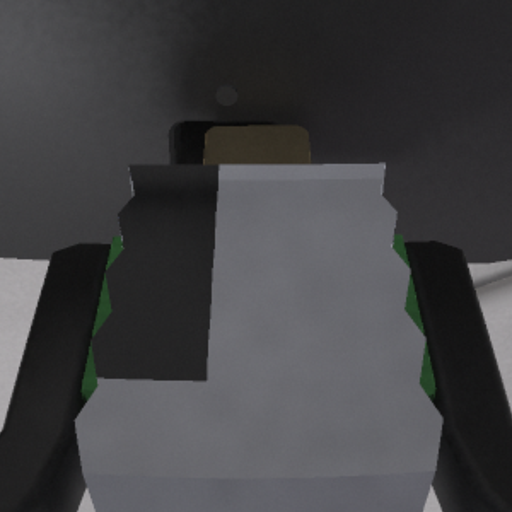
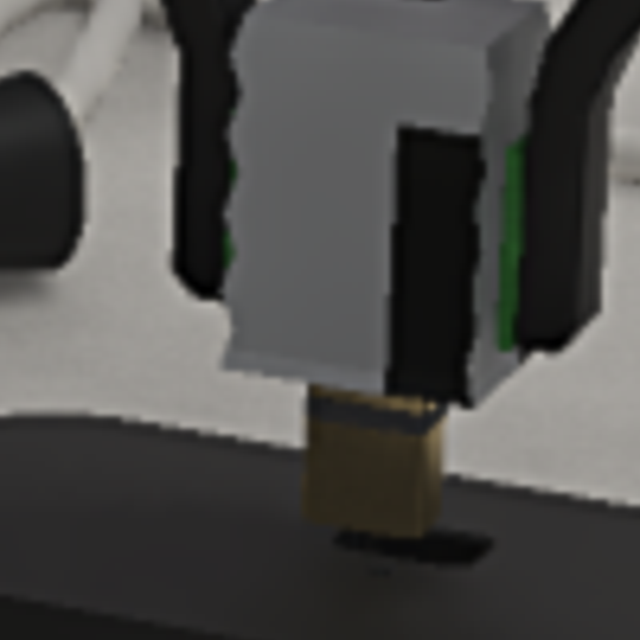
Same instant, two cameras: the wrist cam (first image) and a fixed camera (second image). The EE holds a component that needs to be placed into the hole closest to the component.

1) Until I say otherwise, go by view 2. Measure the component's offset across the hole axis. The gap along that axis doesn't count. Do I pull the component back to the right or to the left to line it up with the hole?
right
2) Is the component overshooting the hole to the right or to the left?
left
